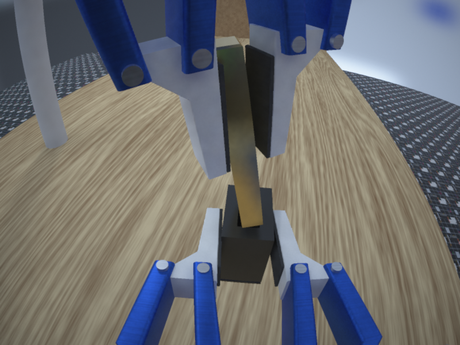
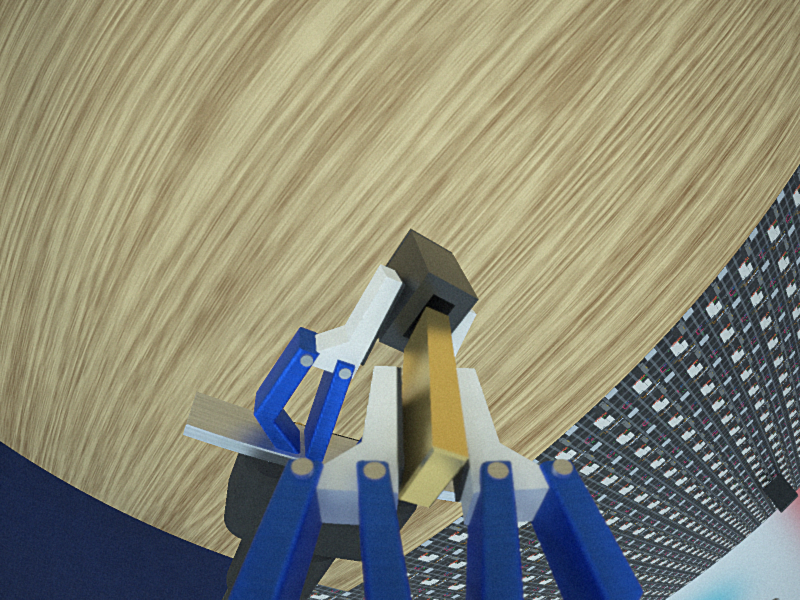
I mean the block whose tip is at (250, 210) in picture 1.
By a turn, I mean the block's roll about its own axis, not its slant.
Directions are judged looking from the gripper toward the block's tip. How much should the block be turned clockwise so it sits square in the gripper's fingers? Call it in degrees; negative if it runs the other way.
-21

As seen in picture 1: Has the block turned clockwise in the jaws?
Yes
